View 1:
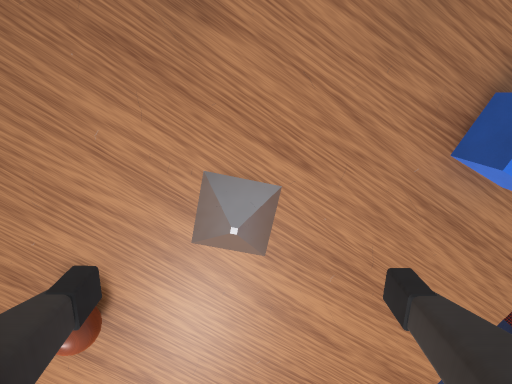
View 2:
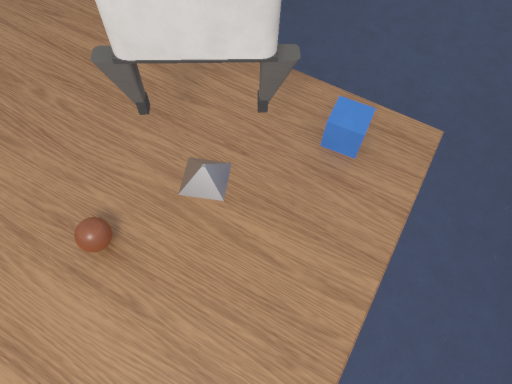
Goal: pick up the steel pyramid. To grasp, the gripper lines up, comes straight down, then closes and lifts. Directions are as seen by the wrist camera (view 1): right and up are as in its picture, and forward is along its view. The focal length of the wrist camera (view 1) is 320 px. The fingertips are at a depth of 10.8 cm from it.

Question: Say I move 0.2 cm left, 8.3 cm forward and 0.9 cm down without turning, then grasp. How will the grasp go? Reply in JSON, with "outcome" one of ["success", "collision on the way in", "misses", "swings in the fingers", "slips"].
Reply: {"outcome": "misses"}

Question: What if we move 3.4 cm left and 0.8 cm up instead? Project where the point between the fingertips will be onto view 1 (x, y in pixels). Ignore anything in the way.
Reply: [144, 259]

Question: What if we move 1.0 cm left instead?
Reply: [215, 283]

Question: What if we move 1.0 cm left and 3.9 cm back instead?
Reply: [193, 335]

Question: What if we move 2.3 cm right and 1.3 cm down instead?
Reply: [313, 322]
